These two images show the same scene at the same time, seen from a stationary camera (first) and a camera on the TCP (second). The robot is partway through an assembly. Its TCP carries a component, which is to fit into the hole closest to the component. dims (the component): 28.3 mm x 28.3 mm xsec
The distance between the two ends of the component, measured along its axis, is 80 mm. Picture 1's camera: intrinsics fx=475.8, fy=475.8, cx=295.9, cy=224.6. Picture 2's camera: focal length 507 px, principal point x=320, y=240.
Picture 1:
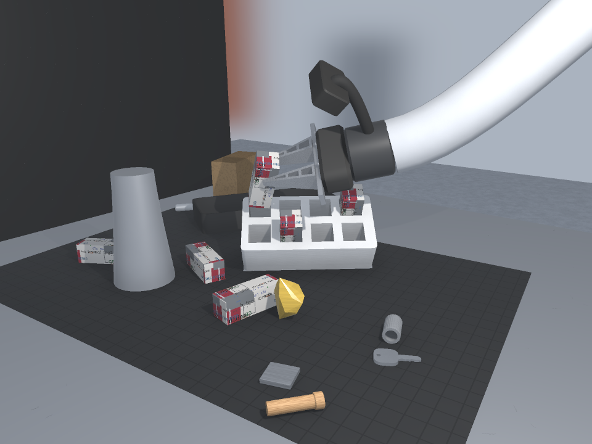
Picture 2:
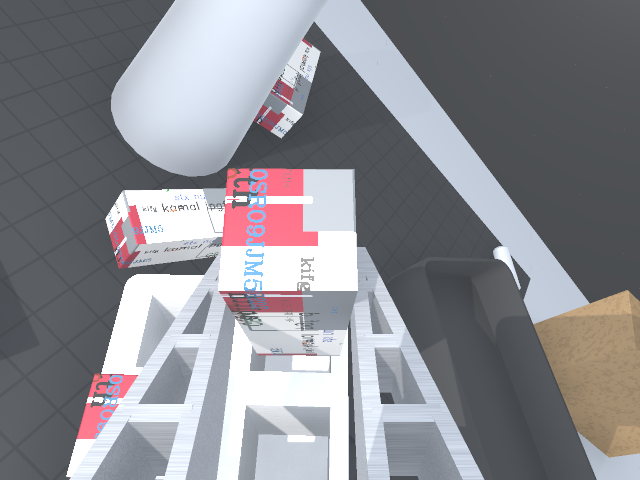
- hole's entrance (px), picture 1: x=259, y=208
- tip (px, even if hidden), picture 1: x=259, y=200
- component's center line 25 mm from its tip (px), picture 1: x=261, y=188
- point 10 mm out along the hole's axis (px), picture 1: x=259, y=204
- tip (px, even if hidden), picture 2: x=299, y=316
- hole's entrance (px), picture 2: x=292, y=333
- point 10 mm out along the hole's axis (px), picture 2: x=291, y=323
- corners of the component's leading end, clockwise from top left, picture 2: x=263, y=279, x=337, y=279, x=338, y=354, x=259, y=354
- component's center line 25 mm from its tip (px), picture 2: x=297, y=296
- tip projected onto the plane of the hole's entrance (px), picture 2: x=300, y=332
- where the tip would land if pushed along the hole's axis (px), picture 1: x=259, y=206

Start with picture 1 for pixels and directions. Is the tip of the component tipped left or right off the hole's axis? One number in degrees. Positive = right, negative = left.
-10.8

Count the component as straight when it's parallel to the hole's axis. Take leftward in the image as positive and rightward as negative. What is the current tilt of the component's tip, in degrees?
10.8°

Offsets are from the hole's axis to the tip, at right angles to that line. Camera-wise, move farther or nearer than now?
Nearer

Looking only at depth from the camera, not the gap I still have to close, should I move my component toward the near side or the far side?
Toward the near side.

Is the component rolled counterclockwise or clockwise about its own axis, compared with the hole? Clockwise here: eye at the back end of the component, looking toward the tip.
counterclockwise

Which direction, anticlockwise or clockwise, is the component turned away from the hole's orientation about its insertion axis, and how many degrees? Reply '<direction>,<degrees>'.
anticlockwise,1.6
